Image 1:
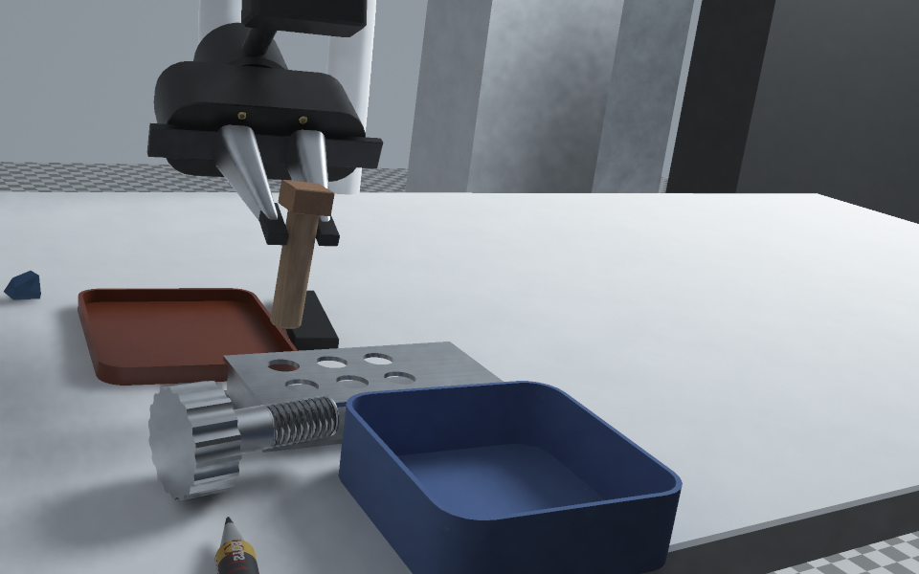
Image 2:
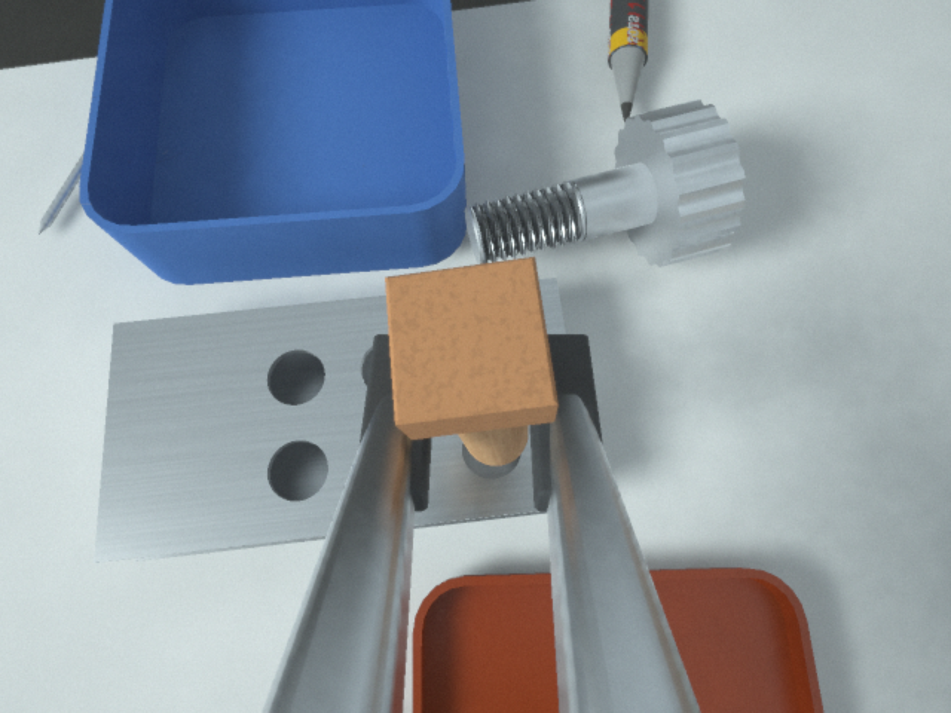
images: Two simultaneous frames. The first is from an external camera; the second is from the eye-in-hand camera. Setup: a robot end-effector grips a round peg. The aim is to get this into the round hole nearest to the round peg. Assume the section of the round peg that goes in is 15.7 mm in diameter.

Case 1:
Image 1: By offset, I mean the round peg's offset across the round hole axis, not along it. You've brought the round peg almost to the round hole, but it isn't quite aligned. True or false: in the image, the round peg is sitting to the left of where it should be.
True
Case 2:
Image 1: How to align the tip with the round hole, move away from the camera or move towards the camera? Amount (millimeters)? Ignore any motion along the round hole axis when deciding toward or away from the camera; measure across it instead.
0 mm
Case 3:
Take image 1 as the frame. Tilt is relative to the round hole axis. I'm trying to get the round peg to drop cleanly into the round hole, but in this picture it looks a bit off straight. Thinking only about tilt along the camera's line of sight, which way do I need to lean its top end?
Toward the camera
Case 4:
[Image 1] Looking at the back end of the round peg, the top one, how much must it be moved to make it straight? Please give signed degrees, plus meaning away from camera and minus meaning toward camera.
-2°
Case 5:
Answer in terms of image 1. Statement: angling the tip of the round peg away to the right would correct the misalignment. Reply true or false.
true
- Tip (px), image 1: (285, 324)
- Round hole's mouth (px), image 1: (283, 365)
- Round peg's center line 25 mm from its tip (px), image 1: (293, 277)
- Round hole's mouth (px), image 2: (491, 448)
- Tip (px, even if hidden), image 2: (496, 434)
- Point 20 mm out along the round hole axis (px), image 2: (492, 435)
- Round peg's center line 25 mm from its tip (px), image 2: (489, 412)
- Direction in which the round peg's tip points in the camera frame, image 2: [0.08, 0.29, 0.95]
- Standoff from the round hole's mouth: 23 mm
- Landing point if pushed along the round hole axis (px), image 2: (494, 448)
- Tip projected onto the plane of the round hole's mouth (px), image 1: (281, 365)
